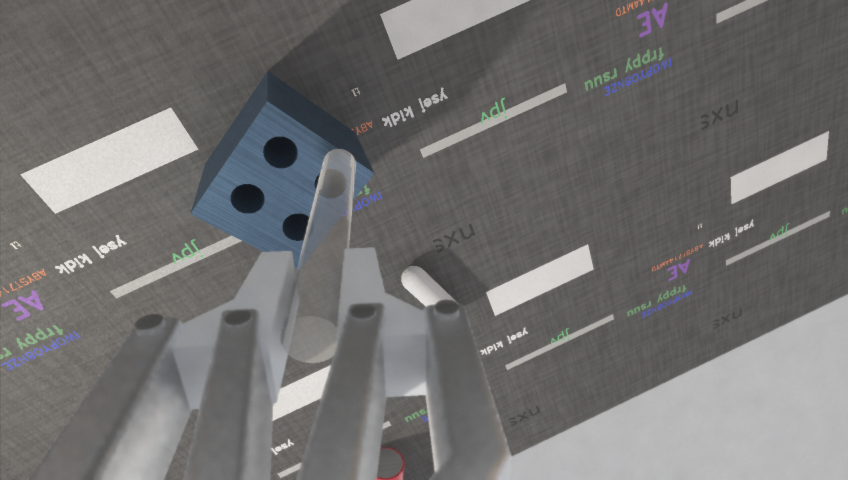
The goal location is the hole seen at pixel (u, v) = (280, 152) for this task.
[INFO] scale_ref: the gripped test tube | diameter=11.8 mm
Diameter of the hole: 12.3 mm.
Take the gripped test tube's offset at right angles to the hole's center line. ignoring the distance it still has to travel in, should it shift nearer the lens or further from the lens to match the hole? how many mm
nearer the lens, 4 mm
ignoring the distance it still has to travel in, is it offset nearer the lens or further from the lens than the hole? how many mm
further from the lens, 4 mm
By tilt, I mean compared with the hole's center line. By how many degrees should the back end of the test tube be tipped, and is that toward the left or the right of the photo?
9.6°, toward the right.
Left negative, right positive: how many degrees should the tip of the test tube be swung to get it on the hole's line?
-9.6°
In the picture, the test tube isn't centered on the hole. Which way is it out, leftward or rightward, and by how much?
Rightward, 20 mm
